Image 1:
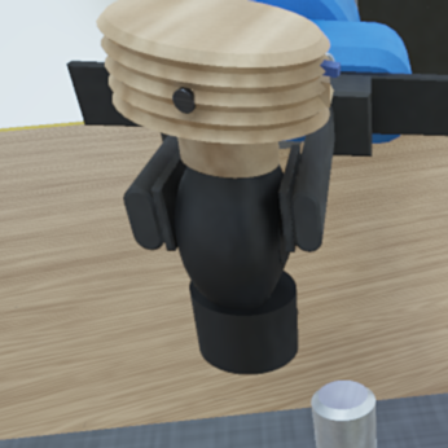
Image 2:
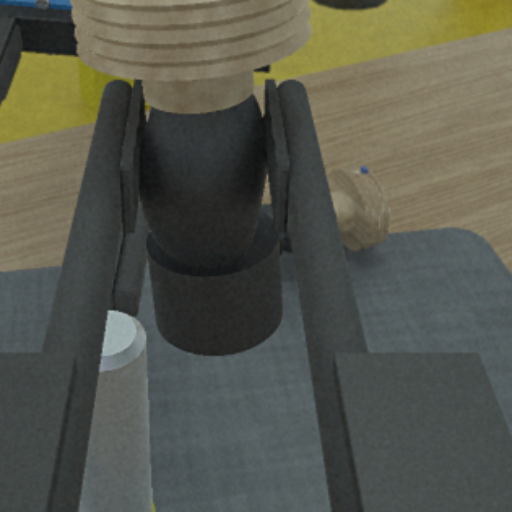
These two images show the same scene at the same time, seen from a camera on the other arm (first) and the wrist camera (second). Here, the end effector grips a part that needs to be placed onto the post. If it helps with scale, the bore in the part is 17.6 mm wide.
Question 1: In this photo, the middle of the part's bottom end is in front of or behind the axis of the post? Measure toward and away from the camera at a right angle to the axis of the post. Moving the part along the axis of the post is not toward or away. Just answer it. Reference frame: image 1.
Behind
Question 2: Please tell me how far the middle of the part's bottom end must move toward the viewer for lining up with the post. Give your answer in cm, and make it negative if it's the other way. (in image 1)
1.02
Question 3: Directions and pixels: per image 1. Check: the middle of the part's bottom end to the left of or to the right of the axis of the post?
Left
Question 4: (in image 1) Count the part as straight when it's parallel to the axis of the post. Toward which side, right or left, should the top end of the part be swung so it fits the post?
left
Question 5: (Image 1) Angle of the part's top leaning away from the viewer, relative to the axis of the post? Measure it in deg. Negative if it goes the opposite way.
-5
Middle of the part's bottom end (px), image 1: [249, 345]
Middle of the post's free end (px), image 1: [343, 394]
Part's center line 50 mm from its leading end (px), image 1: [229, 147]
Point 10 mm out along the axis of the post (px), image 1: [340, 363]
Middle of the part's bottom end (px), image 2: [219, 312]
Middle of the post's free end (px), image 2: [104, 332]
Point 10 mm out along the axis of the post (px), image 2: [101, 294]
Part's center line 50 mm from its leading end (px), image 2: [198, 79]
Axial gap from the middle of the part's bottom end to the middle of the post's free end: 1.13 cm
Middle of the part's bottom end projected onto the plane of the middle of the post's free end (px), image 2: [218, 356]
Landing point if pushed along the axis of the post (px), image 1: [256, 381]
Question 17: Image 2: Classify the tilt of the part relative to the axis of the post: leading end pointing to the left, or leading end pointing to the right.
Right
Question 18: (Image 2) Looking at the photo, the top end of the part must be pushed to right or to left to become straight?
right
